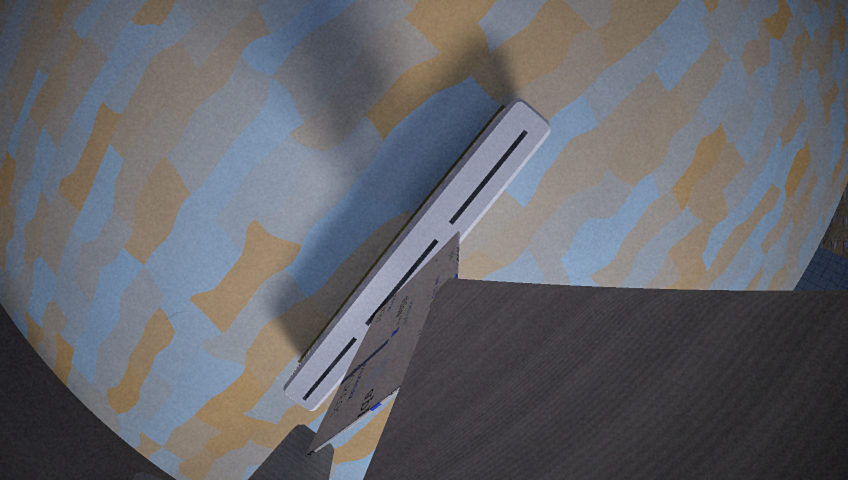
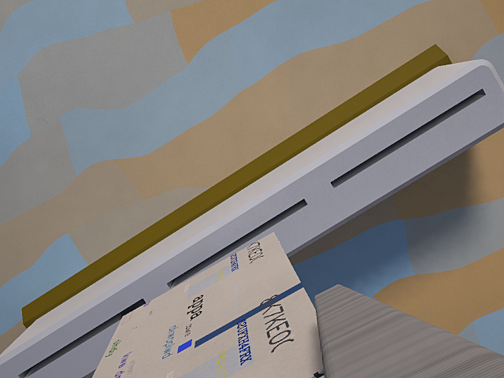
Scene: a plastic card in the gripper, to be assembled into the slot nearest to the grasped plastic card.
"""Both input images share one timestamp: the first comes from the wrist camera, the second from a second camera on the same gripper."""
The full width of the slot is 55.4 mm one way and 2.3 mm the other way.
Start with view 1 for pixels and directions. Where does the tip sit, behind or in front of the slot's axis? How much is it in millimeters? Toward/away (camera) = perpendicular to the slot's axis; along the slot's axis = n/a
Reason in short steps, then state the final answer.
View 1: tip at [415, 275], slot at [400, 284]
View 2: tip at [199, 275], slot at [235, 244]
Let g be the gap along the axis, d the offset away from view 1's camera, and s the offset to the right in view 1
s ≈ 5.8 mm
In view 1 it looks -5.9 mm out along the axis: 0.32 g + 0.95 d - 0.05 s = -5.9
In view 2 it looks 11.6 mm out along the axis: 0.3 g - 0.89 d - 0.34 s = 11.6
Solving: g = 13.9 mm, d = -10.6 mm
Final answer: 10.6 mm in front

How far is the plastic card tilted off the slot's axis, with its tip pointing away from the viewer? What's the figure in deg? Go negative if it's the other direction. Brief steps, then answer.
Tip at [415, 275]
50 mm back along its center line: [394, 334]
If it were straight, that would be at [406, 321]
The difference has a component of 15.6 px away from the viewer
At about 2.98 px/mm, that's 15.6 / 2.98 = 5.2 mm
Its back end leans asin(5.2 / 50) = 6° that way, so its tip points toward the viewer
Final answer: -6

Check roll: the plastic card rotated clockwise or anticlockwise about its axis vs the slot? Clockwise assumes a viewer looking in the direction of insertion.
Clockwise

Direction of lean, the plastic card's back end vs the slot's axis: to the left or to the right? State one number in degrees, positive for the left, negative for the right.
3

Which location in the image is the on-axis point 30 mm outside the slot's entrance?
[392, 307]

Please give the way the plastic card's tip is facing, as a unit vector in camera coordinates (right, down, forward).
[0.11, -0.27, 0.96]

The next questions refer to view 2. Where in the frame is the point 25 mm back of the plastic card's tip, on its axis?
[195, 303]

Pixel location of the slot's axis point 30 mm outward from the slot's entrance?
[228, 276]

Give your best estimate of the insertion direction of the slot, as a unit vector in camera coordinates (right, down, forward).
[0.03, -0.18, 0.98]

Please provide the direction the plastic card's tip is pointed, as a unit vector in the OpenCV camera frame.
[-0.07, -0.12, 0.99]

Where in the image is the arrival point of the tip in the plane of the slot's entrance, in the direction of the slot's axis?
[204, 260]

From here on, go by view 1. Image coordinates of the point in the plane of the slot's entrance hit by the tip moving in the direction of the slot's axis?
[417, 267]

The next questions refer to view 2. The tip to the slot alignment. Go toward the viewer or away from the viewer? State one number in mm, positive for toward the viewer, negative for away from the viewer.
8.5
